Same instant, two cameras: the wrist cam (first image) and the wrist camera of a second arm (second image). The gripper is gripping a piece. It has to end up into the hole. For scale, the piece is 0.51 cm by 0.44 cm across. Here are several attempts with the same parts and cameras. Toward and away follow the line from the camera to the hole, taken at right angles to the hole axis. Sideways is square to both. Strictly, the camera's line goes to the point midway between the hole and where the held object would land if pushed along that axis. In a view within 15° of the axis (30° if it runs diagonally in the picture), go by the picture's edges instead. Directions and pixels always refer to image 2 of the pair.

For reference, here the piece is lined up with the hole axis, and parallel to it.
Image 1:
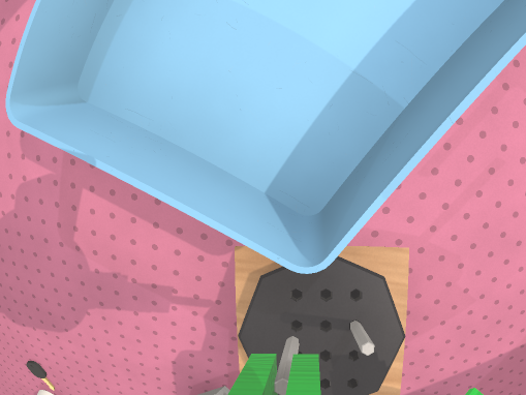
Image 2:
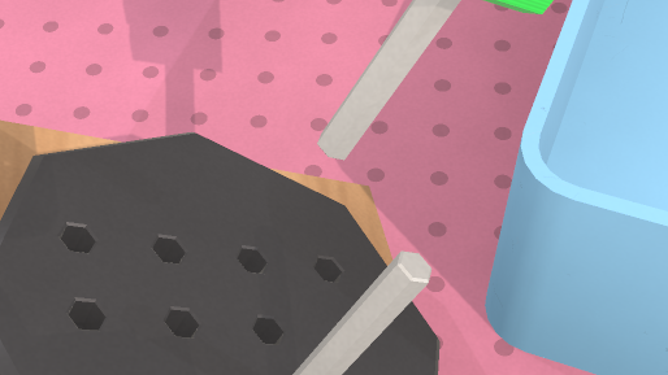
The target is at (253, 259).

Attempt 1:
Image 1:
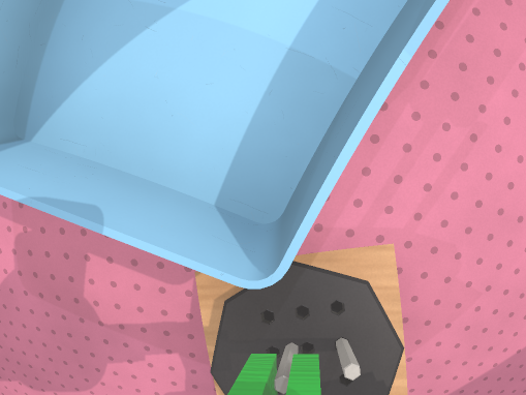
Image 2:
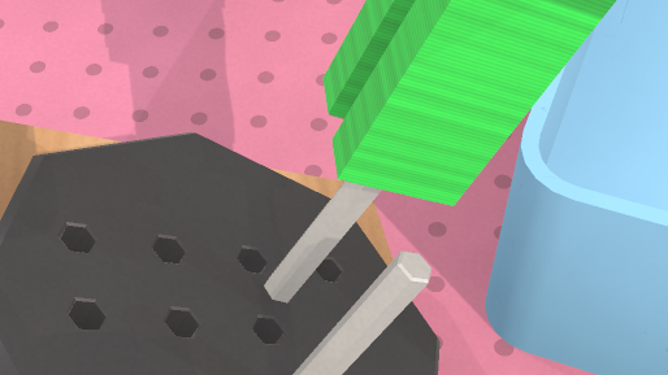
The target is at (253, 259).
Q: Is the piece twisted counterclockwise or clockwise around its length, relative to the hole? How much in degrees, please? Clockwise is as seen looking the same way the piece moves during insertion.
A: 7.9° clockwise

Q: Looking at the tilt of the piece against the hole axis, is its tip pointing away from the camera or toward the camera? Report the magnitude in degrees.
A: 0.7° away
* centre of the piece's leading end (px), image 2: (278, 290)
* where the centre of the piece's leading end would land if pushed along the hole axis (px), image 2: (270, 300)
